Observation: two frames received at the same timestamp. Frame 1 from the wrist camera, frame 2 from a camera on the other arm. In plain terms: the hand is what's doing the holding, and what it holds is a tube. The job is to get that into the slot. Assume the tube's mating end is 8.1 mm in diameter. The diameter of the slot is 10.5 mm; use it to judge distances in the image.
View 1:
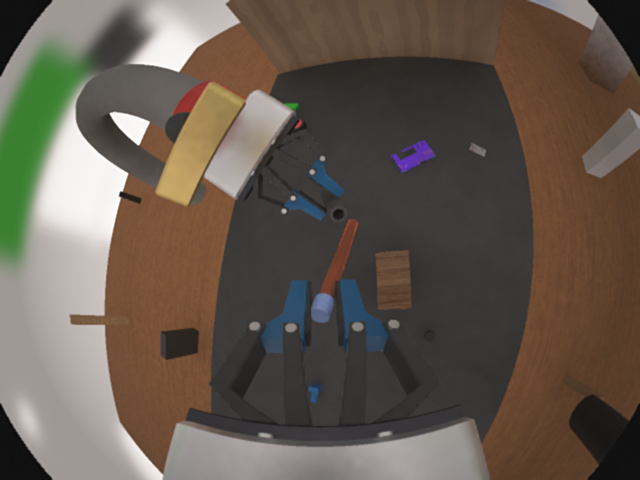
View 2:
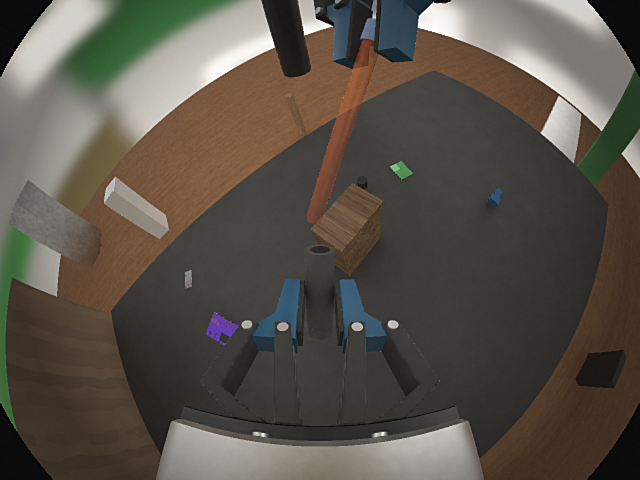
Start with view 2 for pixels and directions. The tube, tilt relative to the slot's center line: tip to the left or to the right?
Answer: Left

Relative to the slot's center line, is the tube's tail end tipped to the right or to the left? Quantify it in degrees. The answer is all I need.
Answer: Right, 15 deg

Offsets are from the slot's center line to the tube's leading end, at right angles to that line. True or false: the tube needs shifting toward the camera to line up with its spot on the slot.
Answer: True

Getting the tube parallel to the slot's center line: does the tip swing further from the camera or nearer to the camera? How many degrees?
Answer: Nearer, 20 deg

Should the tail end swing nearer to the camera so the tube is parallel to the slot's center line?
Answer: No
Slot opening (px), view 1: (338, 214)
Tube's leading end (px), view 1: (352, 222)
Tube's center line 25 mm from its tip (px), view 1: (347, 237)
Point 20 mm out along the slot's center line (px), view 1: (344, 224)
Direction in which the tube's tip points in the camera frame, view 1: [0.28, -0.49, 0.83]
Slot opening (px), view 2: (320, 249)
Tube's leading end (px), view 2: (313, 220)
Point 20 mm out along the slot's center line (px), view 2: (320, 210)
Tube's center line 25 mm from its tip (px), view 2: (327, 177)
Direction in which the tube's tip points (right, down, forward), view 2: [-0.27, 0.77, 0.58]
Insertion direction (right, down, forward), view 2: [0.00, 0.95, 0.30]
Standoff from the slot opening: 12.9 mm
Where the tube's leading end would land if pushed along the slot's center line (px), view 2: (313, 243)
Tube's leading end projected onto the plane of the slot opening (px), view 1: (348, 216)

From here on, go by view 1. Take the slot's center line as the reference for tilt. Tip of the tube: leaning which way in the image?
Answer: Right

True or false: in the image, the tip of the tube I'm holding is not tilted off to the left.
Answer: True
